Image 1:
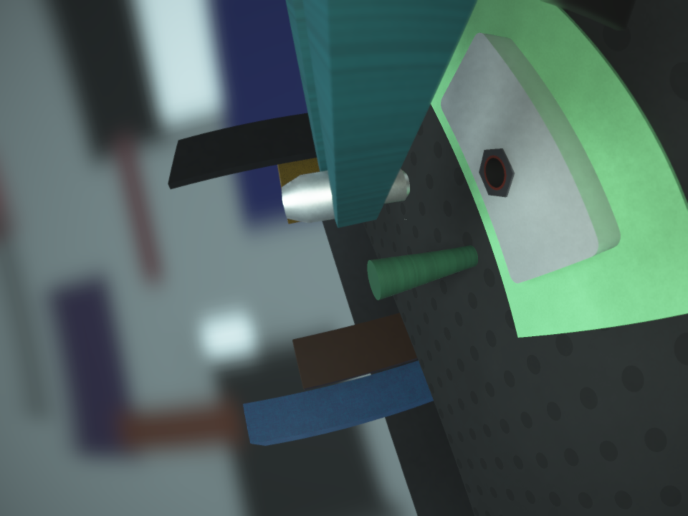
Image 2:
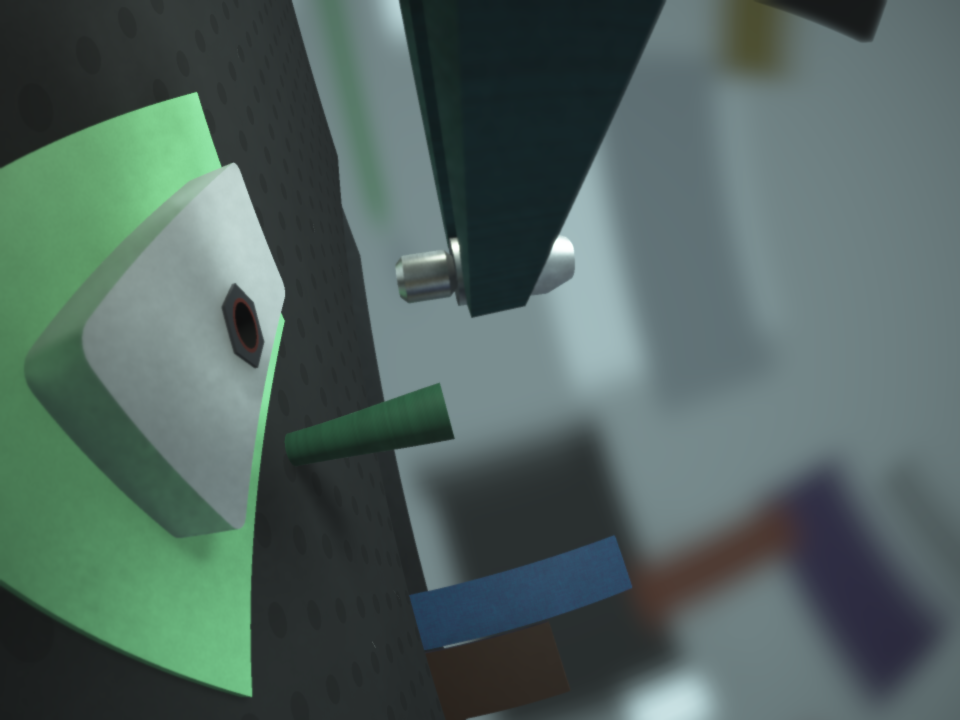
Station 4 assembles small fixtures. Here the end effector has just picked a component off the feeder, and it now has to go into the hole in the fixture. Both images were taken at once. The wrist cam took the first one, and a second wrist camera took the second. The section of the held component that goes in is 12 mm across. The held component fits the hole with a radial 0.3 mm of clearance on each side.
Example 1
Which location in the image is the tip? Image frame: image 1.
x=406, y=183

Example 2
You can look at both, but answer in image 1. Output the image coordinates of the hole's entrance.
x=494, y=172

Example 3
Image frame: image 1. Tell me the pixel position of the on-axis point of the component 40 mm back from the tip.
x=295, y=200

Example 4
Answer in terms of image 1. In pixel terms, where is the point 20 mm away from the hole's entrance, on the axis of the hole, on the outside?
x=455, y=177

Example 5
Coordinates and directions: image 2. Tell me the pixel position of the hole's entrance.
x=246, y=325

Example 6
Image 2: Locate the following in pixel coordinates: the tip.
x=398, y=280

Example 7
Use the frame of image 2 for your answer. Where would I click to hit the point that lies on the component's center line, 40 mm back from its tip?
x=553, y=259

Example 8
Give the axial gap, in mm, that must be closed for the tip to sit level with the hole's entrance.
42 mm

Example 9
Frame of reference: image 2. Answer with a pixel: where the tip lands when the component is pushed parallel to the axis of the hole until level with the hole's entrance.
x=246, y=325

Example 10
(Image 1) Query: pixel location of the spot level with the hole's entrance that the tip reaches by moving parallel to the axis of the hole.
x=494, y=172

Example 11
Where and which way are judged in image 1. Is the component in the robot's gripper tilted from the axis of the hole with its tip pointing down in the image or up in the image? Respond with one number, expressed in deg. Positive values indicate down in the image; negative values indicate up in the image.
1.0

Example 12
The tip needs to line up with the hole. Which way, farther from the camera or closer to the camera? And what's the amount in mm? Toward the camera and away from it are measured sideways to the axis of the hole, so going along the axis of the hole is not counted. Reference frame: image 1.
0 mm

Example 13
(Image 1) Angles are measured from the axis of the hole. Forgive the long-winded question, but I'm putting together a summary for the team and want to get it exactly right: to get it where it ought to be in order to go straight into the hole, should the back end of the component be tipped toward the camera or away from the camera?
Toward

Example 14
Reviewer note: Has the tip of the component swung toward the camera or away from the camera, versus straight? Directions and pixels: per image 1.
The tip has swung 5.4° toward the camera.
